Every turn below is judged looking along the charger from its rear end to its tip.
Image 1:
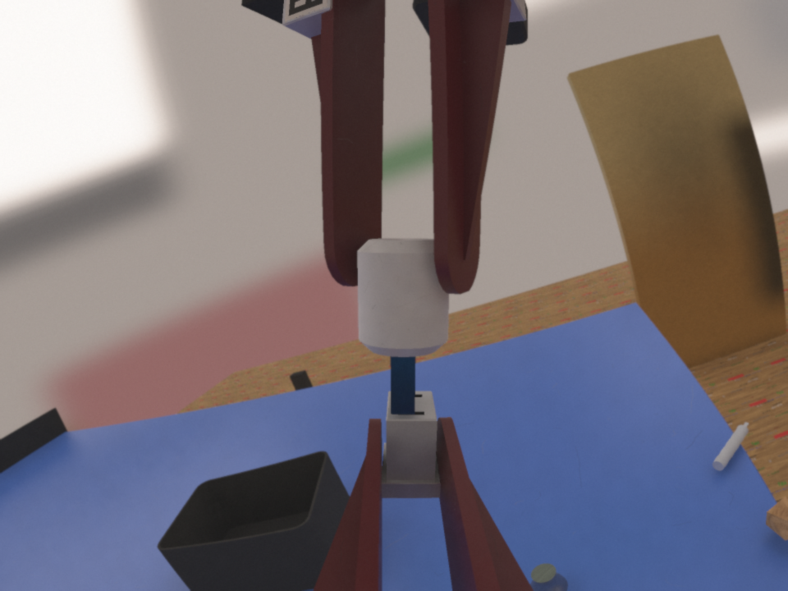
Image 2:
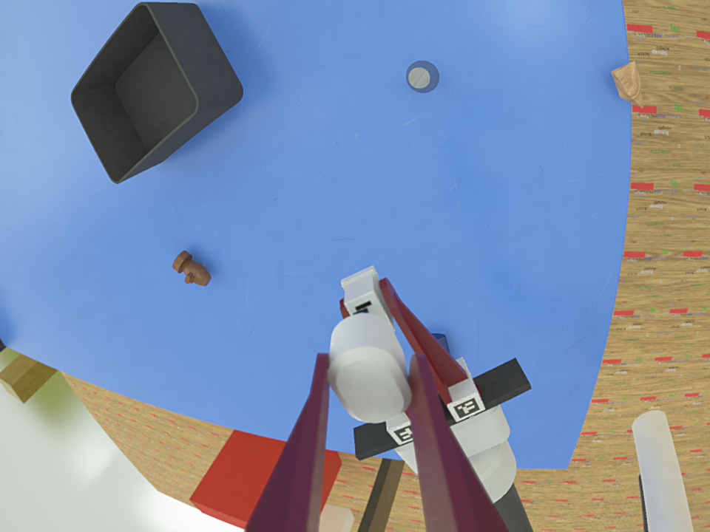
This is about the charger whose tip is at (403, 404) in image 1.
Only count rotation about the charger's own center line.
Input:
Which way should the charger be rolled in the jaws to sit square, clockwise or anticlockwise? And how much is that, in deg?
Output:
clockwise, 26°
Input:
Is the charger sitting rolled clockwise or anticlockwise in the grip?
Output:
anticlockwise
